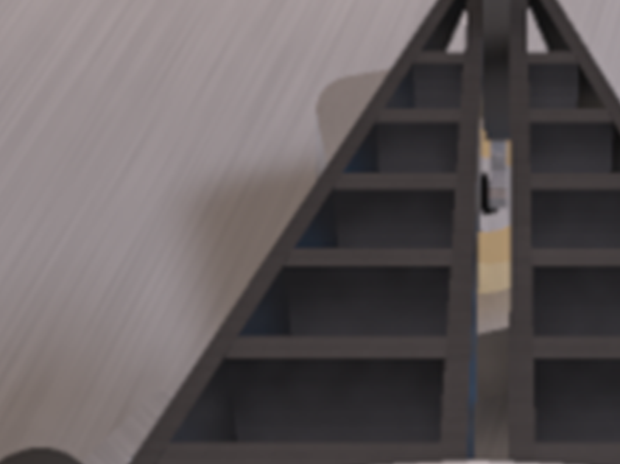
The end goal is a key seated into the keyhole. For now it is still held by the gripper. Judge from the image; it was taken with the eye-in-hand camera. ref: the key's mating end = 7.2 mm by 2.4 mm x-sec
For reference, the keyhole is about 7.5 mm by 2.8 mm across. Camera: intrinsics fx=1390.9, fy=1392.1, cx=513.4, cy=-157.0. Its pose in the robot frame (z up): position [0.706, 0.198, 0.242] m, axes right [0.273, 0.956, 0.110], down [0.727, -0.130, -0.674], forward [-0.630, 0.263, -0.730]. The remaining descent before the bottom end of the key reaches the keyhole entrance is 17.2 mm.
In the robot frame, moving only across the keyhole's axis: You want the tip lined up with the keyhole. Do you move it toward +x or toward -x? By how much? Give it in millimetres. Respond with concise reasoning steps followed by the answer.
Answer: Move to the right ≈ -2.4 mm, along [0.43, 0.90, 0.00]
Move further from the camera ≈ 10.4 mm, along [-0.90, 0.43, 0.00]
x: -2.4 × 0.43 + 10.4 × -0.9 = -10.4 mm
So: 10.4 mm -x
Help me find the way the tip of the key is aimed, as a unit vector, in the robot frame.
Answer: [0.32, 0.02, -0.95]
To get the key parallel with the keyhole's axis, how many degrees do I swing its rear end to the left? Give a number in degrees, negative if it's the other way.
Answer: -9
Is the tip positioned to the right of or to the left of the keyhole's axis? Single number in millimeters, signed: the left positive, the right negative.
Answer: -2.4
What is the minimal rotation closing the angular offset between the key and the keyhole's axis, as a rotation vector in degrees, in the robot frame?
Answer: [-1, 19, 0]
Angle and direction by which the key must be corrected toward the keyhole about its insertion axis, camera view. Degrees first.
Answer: 17° counterclockwise
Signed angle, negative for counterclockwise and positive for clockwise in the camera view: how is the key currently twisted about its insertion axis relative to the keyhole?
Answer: 17°
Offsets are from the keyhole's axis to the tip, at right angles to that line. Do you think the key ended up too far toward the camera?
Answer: Yes
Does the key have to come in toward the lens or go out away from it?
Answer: out
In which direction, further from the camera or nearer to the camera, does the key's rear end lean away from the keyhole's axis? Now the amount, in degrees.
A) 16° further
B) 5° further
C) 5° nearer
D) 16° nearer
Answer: A
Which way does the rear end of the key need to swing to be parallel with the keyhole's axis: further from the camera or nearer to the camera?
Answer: nearer
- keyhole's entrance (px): [484, 193]
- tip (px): [499, 202]
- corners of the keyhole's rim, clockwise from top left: [470, 174], [486, 171], [499, 212], [482, 216]
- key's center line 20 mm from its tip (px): [498, 96]
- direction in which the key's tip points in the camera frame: [0.00, 0.87, 0.50]
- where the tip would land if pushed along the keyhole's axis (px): [487, 256]
